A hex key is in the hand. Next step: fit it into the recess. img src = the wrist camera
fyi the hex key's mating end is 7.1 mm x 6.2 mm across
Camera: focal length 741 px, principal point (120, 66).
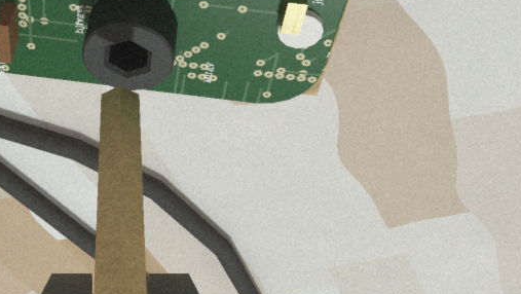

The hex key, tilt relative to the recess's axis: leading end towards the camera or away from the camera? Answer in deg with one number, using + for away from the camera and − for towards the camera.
+12

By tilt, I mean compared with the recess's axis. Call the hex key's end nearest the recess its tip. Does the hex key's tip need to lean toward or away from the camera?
It needs to lean toward the camera.

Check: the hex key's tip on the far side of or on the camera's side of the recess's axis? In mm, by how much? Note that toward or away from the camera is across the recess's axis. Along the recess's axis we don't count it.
Camera's side, 2 mm

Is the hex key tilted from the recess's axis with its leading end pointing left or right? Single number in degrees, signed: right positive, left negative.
-5

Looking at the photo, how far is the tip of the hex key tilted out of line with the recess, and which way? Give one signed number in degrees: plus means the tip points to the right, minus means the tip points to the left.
-5°

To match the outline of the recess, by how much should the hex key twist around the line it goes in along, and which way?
Clockwise, 4°.

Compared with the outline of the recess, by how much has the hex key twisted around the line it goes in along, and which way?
Anticlockwise, 4°.
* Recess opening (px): (127, 59)
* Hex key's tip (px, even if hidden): (120, 101)
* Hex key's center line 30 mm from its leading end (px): (120, 238)
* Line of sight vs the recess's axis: 44°

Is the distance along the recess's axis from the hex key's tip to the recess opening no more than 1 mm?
No
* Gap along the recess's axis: 12 mm
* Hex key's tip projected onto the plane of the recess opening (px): (128, 52)
